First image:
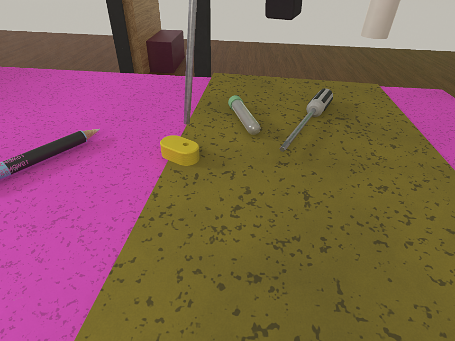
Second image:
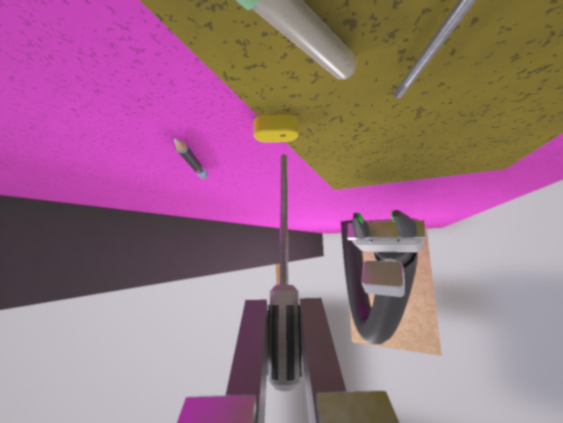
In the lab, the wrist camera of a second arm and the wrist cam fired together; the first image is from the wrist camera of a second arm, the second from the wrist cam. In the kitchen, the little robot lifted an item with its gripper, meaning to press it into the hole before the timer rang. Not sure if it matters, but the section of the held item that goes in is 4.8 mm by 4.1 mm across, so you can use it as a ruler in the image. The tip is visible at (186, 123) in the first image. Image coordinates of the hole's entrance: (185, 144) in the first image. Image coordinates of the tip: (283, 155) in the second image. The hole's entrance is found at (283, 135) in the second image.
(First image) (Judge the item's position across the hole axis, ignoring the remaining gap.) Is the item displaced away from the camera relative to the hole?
Yes
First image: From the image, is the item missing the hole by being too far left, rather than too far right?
No
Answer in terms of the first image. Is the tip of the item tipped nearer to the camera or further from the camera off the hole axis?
nearer
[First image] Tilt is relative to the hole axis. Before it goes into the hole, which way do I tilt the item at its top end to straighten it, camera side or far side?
Camera side
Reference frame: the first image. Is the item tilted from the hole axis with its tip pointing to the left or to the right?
left
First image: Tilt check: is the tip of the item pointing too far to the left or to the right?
left
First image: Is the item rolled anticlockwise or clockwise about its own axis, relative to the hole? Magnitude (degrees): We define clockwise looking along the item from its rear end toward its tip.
Unclear from this view: somewhere between 7 deg clockwise and 40 deg anticlockwise. A closer look or another angle would help.
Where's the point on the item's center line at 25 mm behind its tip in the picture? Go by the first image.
(188, 87)
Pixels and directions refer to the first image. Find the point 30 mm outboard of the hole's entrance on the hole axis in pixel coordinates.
(183, 105)
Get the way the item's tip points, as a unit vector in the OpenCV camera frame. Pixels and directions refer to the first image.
[-0.11, 0.90, 0.43]
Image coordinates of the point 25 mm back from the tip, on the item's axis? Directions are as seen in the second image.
(283, 189)
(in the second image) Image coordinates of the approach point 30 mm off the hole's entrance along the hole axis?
(284, 177)
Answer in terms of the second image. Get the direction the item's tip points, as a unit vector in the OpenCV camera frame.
[0.00, -0.94, 0.35]
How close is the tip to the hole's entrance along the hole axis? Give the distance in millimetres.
16 mm
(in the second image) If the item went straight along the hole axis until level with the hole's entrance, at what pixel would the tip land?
(282, 133)
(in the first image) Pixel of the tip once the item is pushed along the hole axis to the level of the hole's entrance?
(187, 142)
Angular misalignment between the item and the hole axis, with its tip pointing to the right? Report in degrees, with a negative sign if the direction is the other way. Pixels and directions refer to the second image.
1
